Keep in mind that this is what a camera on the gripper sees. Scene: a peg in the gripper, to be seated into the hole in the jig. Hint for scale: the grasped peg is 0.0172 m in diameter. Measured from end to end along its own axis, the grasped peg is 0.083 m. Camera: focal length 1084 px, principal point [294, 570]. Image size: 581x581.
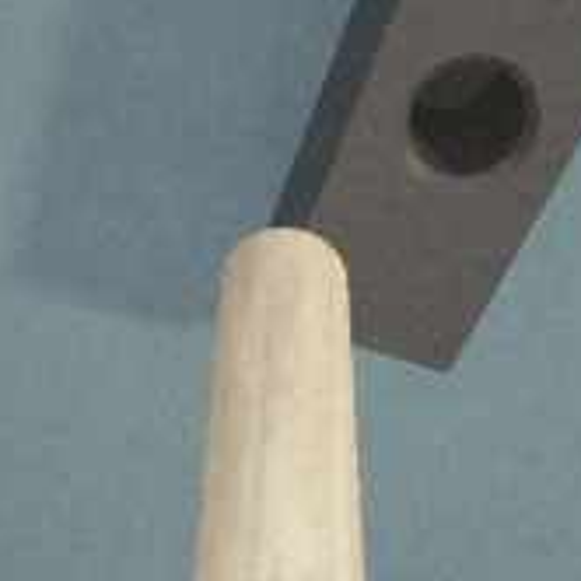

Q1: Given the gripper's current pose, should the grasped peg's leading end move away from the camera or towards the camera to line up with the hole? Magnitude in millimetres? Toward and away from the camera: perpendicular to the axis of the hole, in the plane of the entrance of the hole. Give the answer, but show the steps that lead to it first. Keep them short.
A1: Leading end at [283, 286], hole at [468, 126]
Gap along the axis ≈ 28.6 mm
Pushed straight in, it lands at [282, 184]
Its miss has a component of 23.7 px away from the camera
Scale that way ≈ 6.29 px/mm
Offset = 23.7 / 6.29 = 3.8 mm
Final answer: 3.8 mm towards
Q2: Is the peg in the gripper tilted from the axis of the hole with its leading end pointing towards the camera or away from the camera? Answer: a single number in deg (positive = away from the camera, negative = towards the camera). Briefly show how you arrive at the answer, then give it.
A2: If it were straight, the peg would be seen about 32° from end-on
It's seen about 32° from end-on
Its tail end leans 32 - 32 = 0°
Final answer: 0
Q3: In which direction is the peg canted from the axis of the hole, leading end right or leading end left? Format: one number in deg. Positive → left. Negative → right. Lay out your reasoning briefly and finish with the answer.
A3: Leading end at [283, 286]
50 mm back along its center line: [279, 544]
If it were straight, that would be at [286, 547]
The difference has a component of 6.6 px left
At about 9.45 px/mm, that's 6.6 / 9.45 = 0.7 mm
Its tail end leans asin(0.7 / 50) = 1° that way, so its leading end points right
Final answer: -1
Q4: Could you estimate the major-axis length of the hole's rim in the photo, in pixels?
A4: 124
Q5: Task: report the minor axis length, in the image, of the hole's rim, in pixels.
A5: 109
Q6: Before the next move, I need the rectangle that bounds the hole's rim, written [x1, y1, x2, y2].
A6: [409, 66, 527, 182]
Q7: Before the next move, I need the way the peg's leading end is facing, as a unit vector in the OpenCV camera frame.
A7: [0.00, -0.72, 0.69]
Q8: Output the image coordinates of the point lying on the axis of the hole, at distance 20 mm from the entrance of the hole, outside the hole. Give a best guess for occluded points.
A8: [486, 192]
